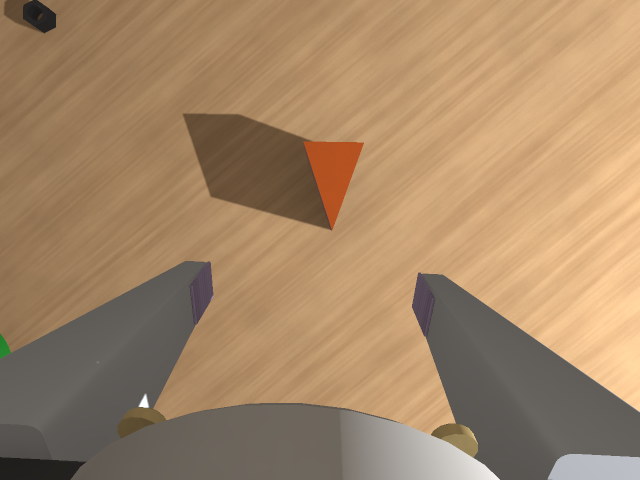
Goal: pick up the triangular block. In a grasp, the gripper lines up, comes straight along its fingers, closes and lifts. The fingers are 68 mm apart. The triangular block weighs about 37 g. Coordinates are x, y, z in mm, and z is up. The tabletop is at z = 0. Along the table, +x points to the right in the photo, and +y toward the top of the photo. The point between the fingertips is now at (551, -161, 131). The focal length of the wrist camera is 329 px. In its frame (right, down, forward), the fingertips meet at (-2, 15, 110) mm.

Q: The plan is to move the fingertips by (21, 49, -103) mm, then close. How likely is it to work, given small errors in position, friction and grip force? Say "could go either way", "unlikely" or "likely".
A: likely

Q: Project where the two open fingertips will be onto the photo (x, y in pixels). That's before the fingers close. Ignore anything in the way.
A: (296, 177) and (402, 182)

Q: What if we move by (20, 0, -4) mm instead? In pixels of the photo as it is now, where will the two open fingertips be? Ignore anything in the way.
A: (273, 277) and (469, 287)

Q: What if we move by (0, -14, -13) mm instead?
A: (224, 309) and (404, 318)
